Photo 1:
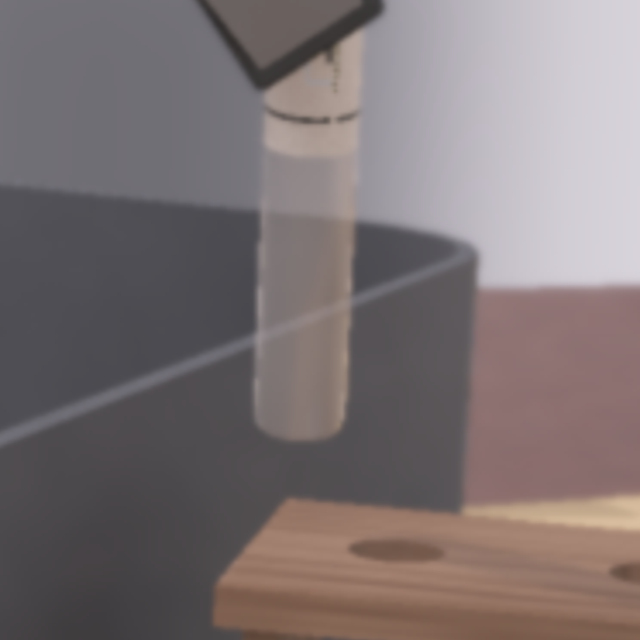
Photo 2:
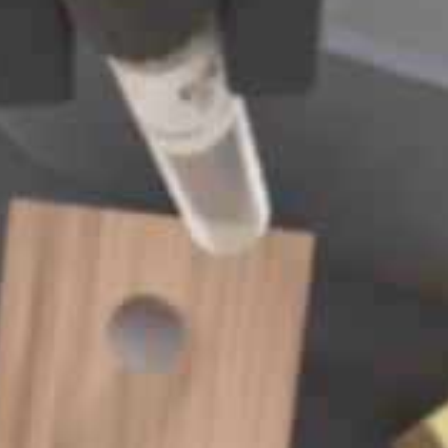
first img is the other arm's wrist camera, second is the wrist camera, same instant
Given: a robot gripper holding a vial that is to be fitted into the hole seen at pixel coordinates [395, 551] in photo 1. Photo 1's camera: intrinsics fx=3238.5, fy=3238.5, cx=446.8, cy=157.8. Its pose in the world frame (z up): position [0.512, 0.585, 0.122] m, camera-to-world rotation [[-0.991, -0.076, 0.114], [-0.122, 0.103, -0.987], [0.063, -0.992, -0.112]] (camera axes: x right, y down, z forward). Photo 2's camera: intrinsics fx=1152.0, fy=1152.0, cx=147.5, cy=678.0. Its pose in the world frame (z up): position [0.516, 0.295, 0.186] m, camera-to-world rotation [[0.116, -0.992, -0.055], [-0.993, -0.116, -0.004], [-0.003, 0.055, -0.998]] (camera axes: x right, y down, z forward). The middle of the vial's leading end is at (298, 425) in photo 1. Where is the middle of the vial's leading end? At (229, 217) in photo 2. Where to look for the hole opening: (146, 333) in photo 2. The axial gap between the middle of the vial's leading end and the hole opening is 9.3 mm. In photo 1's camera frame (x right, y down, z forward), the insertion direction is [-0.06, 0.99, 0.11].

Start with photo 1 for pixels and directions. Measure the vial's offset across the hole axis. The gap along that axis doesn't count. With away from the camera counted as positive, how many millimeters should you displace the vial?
-9.0 mm
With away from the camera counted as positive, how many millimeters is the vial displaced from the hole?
9.0 mm
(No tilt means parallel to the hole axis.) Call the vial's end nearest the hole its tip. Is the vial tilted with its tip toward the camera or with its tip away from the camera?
It's tilted 11° with its tip away from the camera.
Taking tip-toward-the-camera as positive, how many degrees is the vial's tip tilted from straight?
-11 degrees
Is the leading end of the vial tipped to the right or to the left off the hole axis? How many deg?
1 deg right
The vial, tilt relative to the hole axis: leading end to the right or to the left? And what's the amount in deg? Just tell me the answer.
1 deg right
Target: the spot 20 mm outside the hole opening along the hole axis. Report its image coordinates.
(409, 333)
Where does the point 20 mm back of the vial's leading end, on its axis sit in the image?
(307, 221)
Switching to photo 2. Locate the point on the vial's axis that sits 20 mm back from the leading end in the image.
(200, 138)
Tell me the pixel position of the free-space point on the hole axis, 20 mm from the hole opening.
(145, 283)
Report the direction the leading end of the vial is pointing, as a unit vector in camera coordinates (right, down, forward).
[0.19, -0.05, 0.98]
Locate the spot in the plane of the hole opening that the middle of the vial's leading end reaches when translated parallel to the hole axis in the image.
(223, 245)
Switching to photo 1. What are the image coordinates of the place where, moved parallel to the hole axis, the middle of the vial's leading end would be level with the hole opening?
(293, 522)
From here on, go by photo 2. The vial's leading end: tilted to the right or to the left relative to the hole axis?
right
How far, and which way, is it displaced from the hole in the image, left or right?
7.7 mm right
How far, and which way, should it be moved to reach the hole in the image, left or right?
7.7 mm left
